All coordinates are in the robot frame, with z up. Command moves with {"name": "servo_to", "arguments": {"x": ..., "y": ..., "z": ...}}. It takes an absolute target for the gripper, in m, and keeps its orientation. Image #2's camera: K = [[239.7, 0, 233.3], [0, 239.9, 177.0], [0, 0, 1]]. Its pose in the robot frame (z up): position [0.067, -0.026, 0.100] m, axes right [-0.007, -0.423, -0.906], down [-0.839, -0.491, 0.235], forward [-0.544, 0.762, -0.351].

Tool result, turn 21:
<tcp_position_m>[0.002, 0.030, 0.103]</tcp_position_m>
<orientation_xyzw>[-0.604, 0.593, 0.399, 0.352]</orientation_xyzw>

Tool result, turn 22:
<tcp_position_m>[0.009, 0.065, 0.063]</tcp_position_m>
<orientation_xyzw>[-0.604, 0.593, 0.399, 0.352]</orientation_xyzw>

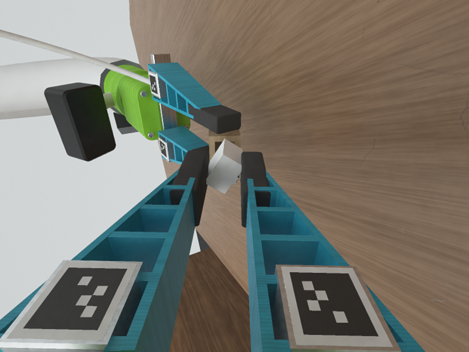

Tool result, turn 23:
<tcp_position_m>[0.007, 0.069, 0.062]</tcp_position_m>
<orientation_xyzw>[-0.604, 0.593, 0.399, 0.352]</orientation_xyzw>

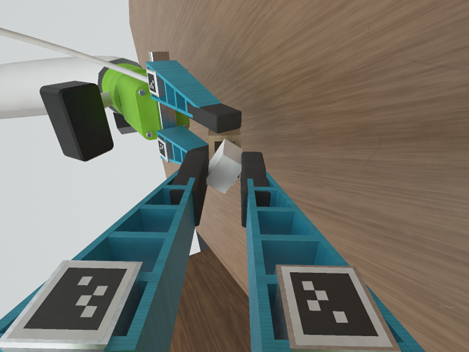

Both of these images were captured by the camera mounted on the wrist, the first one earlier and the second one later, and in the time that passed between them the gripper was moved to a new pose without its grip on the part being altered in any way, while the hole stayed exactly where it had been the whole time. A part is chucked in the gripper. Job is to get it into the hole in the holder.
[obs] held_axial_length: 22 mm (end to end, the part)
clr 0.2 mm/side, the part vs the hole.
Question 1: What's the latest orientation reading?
[-0.604, 0.593, 0.399, 0.352]
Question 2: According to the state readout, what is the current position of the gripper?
[0.007, 0.069, 0.062]
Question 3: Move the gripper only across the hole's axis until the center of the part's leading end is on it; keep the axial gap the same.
{"name": "servo_to", "arguments": {"x": 0.005, "y": 0.069, "z": 0.062}}
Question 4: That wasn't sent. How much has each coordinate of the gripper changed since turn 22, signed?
[-0.002, 0.004, -0.001]
